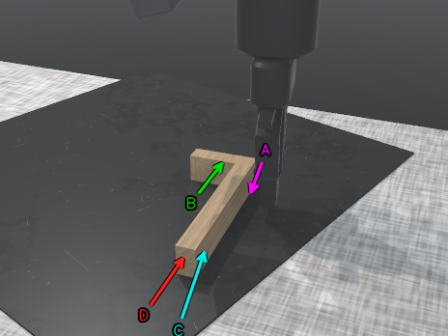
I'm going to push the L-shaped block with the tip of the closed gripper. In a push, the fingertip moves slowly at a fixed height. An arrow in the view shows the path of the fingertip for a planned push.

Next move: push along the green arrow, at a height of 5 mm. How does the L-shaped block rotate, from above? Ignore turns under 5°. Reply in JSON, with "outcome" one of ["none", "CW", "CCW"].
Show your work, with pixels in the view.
The push goes from (199, 192) to (221, 163).
In the view, it goes mostly up.
The center of mass is at (219, 199). Projected to the push's height, it's at (219, 207).
The push's line passes left of the center of mass.
Pushing up, left of the center of mass, turns it clockwise.
Answer: {"outcome": "CW"}
